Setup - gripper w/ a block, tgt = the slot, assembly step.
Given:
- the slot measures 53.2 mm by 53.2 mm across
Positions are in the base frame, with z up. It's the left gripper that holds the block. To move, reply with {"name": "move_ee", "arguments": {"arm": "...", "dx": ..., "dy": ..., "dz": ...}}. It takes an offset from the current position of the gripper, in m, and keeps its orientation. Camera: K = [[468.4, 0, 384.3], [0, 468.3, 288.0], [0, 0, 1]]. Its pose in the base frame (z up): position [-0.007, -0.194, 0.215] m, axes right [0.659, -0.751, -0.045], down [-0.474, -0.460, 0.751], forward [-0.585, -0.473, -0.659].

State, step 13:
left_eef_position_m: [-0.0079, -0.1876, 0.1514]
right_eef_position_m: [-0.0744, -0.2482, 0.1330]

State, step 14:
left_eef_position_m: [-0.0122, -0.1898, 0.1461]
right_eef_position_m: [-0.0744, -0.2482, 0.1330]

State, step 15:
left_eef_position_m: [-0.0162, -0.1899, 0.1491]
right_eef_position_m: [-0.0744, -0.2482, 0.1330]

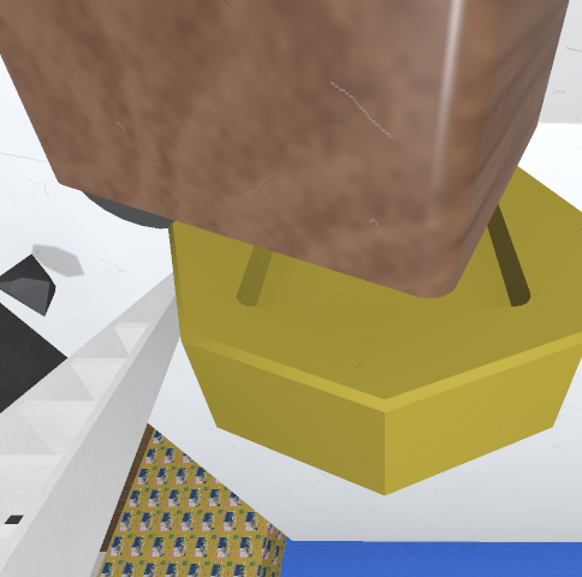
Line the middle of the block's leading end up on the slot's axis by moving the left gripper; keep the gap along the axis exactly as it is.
{"name": "move_ee", "arguments": {"arm": "left", "dx": 0.0021, "dy": -0.0069, "dz": -0.0210}}
